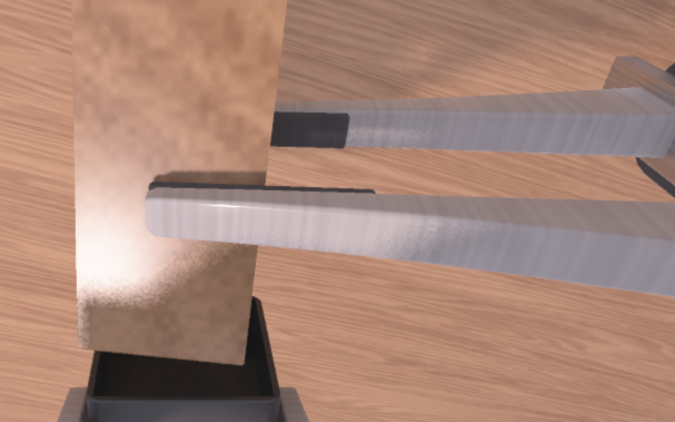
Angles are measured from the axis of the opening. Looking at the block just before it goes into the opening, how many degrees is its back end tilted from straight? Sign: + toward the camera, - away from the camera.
-11°
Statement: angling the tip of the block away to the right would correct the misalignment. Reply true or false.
true
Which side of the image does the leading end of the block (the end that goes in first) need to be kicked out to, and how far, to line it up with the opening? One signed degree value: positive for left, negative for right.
-3°
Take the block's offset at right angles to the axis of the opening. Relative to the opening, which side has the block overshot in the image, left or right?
Left
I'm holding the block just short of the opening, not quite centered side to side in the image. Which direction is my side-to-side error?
Leftward.
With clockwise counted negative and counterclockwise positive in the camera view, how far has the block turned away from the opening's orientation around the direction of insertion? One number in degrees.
-6°
